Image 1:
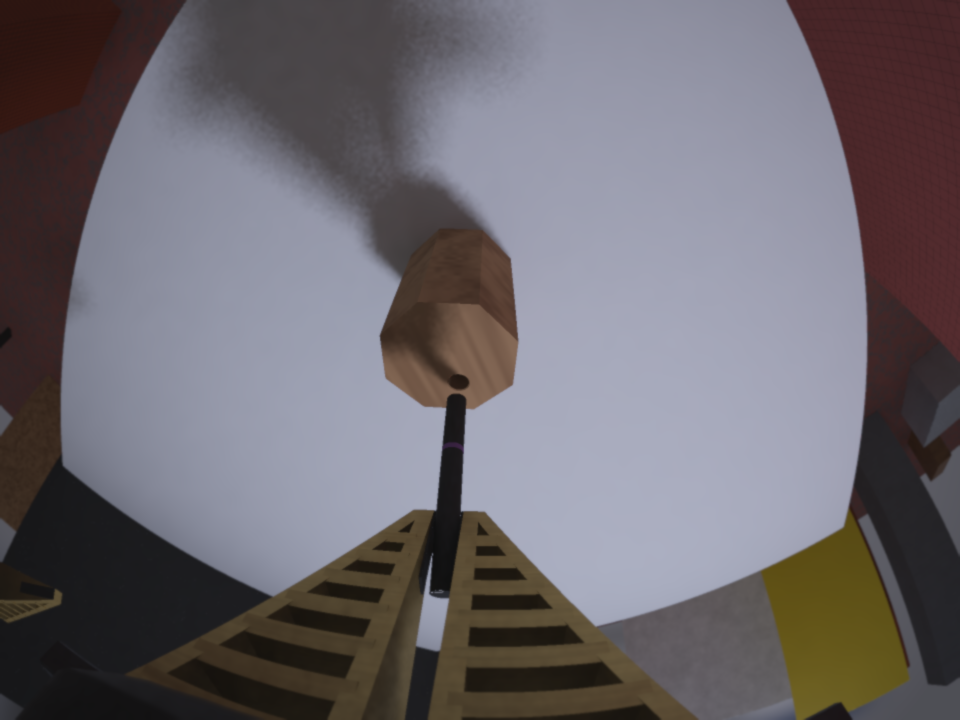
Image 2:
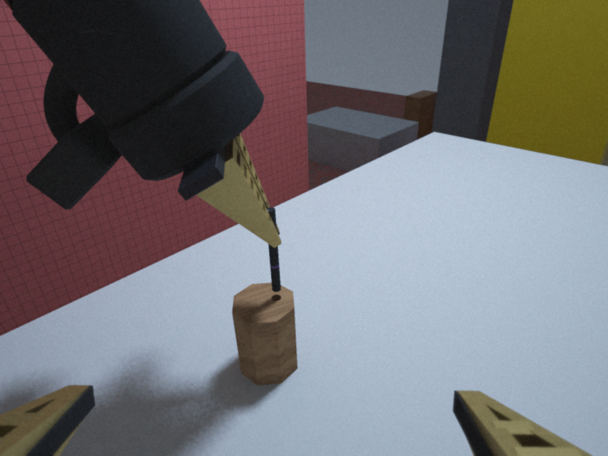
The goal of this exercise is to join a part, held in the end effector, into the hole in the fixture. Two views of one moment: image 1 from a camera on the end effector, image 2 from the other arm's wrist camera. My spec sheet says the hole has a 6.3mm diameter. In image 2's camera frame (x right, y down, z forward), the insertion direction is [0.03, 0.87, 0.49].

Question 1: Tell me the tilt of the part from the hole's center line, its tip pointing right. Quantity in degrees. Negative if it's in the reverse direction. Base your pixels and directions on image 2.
0
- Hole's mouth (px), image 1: [458, 382]
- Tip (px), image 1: [456, 400]
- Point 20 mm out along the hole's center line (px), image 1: [453, 432]
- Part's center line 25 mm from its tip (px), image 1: [451, 470]
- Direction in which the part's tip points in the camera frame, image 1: [0.01, -0.63, 0.78]
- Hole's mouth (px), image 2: [276, 297]
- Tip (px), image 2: [276, 289]
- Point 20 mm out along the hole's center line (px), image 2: [274, 272]
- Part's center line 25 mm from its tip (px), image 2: [274, 256]
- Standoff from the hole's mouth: 6.9 mm
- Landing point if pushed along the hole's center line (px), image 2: [277, 297]
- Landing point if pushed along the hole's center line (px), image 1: [458, 384]
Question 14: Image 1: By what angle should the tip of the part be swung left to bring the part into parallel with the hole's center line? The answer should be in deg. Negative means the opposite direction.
-1
